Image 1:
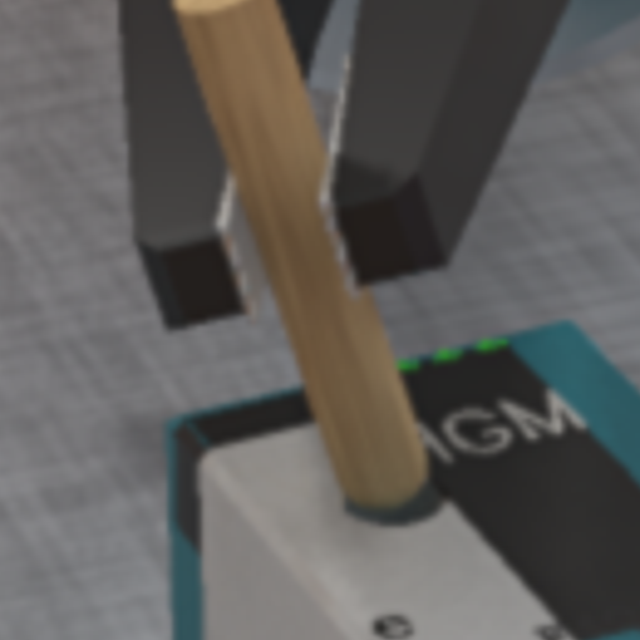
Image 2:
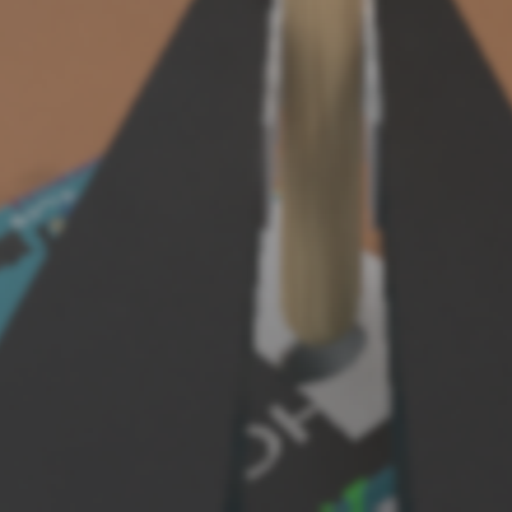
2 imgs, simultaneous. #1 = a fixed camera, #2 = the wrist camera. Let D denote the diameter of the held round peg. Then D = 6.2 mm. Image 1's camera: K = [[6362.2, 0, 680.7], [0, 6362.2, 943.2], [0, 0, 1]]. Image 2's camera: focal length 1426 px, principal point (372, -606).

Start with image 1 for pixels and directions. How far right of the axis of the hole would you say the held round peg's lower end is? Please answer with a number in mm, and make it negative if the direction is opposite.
0
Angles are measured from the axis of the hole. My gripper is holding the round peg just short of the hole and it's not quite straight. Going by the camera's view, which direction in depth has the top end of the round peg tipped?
Away from the camera
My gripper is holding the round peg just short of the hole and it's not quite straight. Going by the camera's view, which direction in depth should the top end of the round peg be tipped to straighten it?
Toward the camera
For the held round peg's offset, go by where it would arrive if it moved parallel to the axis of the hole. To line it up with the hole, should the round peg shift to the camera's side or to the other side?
the other side
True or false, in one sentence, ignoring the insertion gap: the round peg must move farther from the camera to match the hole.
True, it must move farther from the camera.
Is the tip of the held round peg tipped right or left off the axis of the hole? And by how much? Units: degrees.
right, 16 degrees
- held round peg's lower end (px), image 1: (392, 502)
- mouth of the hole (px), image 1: (393, 497)
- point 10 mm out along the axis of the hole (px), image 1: (392, 367)
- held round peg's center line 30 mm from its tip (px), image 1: (257, 100)
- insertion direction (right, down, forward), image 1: [-0.02, 0.80, 0.59]
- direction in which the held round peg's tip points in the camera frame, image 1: [0.26, 0.82, 0.51]
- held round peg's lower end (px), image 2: (320, 337)
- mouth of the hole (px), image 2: (321, 351)
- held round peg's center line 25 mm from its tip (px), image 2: (322, 5)
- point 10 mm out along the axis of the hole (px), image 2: (283, 218)
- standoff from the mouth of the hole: 0 mm
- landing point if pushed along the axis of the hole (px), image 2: (321, 342)
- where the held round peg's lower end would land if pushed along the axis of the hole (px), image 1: (392, 506)
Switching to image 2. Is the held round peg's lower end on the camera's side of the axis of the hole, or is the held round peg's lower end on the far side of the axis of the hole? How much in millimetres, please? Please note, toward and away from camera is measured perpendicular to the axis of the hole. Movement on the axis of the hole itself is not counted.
far side, 1 mm
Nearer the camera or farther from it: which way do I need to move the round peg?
Nearer the camera.
